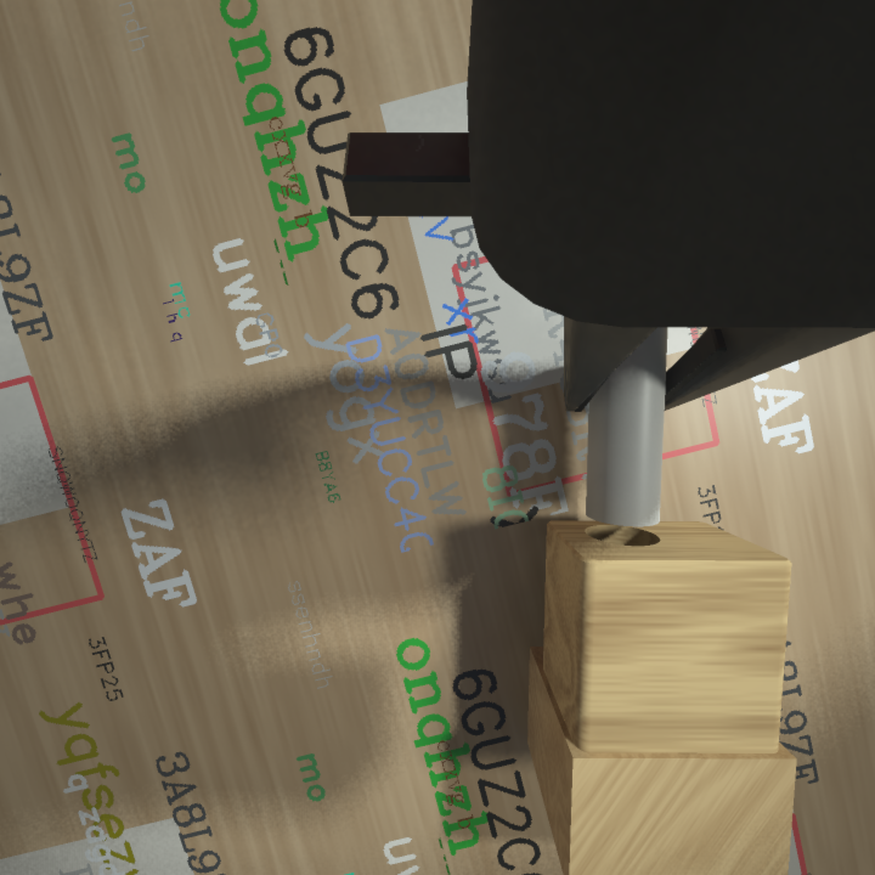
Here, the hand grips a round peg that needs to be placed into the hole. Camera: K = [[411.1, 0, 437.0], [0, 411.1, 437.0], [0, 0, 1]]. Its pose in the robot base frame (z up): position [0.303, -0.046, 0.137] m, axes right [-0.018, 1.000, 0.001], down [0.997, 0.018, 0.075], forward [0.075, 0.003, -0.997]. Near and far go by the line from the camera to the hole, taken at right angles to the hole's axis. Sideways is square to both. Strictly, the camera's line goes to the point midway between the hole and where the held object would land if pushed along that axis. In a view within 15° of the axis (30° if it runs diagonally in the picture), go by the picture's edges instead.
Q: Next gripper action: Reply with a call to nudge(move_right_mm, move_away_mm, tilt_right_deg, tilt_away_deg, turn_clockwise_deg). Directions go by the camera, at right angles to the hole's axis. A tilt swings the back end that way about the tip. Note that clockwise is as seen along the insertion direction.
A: nudge(0.2, 0.0, 0, 0, 0)
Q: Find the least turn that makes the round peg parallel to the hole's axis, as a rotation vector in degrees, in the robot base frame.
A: [0, 0, 0]
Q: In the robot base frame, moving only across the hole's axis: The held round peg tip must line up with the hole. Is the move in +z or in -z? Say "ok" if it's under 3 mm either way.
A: ok
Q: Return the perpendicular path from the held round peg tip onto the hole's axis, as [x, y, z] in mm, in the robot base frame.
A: [0.0, 0.2, 0.1]
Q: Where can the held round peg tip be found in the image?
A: (621, 516)
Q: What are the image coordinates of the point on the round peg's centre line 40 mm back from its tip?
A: (626, 373)
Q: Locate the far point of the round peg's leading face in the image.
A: (621, 509)
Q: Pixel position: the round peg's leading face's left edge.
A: (585, 513)
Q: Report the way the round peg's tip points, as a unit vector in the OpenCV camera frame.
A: [0.00, 1.00, 0.08]
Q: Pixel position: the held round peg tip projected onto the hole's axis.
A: (622, 516)
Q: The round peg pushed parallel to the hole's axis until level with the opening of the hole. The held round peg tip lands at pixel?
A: (620, 534)
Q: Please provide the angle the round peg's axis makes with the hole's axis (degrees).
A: 0 degrees
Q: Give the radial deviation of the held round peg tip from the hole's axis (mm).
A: 0.2 mm
